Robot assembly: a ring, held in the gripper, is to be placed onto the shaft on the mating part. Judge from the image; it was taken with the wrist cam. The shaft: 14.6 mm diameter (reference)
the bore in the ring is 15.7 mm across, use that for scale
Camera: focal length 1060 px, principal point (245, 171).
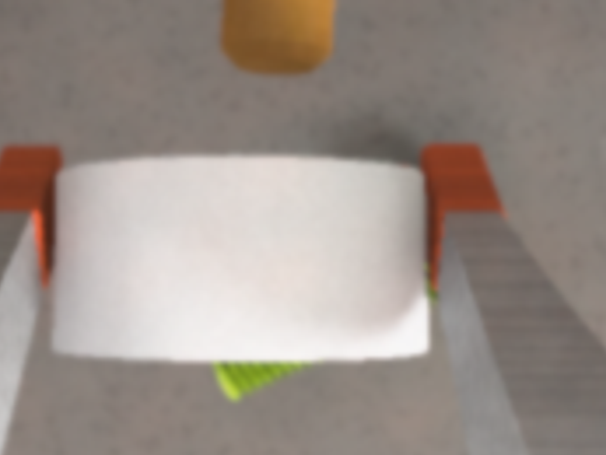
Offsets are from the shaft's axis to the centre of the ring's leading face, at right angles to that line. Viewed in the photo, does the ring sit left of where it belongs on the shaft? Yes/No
Yes
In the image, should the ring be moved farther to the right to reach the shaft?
Yes
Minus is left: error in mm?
-3.7 mm
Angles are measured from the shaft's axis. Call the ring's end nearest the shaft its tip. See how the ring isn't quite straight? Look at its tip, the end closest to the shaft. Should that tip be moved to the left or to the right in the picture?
Right
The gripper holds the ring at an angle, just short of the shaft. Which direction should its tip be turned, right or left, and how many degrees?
Right, 3 degrees
